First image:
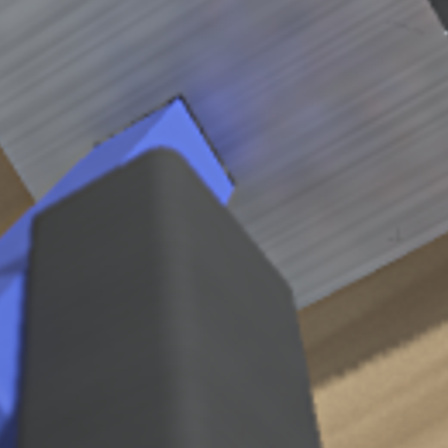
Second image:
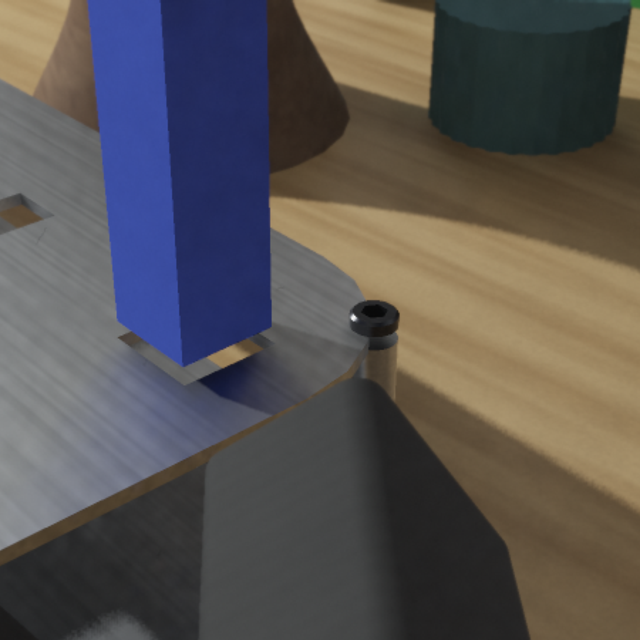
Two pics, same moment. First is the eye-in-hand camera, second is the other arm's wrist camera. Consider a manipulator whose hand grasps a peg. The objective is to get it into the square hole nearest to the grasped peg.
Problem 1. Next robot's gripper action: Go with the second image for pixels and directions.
It's lined up and straight, so push it straight in.
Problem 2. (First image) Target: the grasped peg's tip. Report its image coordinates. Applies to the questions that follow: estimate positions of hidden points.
(163, 167)
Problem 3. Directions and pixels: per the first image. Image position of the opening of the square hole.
(164, 164)
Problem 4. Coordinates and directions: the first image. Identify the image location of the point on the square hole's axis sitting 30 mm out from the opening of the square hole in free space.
(96, 257)
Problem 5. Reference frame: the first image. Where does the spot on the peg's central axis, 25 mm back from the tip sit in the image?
(107, 241)
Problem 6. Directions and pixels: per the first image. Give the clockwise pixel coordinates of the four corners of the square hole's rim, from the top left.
(93, 145), (181, 93), (236, 184), (148, 233)
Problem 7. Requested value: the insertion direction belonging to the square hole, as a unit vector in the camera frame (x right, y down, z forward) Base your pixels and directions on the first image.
[0.23, -0.23, 0.95]
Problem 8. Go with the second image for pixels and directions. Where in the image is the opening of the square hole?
(195, 340)
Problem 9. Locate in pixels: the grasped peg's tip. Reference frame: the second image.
(194, 327)
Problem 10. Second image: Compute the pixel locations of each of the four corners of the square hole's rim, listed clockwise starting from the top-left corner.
(117, 337), (206, 299), (275, 343), (184, 385)
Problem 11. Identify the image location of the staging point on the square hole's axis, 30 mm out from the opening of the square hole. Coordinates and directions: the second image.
(181, 47)
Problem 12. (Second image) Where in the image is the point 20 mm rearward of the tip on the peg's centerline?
(184, 139)
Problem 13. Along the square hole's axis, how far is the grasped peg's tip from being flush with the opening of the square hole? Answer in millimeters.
1.4 mm
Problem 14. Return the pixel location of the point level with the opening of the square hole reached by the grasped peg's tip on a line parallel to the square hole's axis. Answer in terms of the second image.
(194, 339)
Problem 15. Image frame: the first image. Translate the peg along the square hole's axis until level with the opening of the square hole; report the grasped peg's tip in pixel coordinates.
(165, 163)
